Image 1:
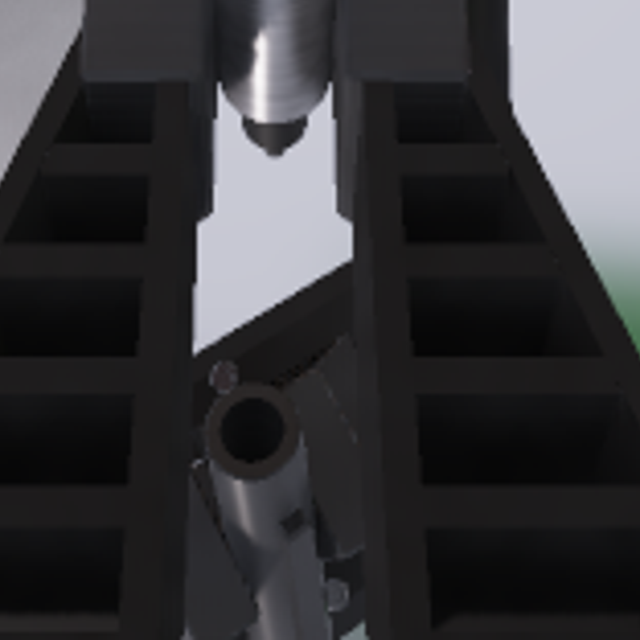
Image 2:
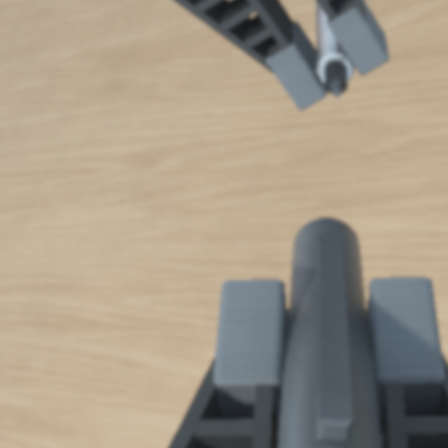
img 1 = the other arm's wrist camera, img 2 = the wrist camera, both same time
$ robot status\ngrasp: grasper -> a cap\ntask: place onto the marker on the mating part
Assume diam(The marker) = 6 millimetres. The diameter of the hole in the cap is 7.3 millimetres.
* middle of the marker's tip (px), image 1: (274, 148)
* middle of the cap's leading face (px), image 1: (252, 429)
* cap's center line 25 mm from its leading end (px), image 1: (270, 529)
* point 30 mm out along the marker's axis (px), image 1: (274, 286)
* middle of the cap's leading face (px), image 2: (326, 247)
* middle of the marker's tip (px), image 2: (337, 94)
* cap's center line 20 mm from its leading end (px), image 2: (327, 308)
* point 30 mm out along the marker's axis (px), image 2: (342, 158)
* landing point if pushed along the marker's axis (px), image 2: (320, 88)
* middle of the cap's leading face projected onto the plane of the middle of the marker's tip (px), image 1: (244, 188)
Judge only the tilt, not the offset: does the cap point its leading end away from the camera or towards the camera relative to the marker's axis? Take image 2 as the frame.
away
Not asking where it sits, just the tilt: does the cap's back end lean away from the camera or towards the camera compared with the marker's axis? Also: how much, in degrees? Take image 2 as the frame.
10 deg towards
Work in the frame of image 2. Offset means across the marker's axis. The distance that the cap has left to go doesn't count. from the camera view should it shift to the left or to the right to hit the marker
to the right
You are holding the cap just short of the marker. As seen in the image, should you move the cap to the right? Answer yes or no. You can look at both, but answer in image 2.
Yes
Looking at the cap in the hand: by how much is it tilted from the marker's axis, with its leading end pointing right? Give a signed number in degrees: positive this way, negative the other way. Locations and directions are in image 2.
0
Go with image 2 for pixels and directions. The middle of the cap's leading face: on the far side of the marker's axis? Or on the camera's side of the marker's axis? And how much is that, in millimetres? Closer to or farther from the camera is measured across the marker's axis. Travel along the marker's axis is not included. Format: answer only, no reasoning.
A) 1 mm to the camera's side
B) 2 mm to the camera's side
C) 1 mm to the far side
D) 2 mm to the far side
B
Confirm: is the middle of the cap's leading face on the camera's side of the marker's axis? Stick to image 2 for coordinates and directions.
yes
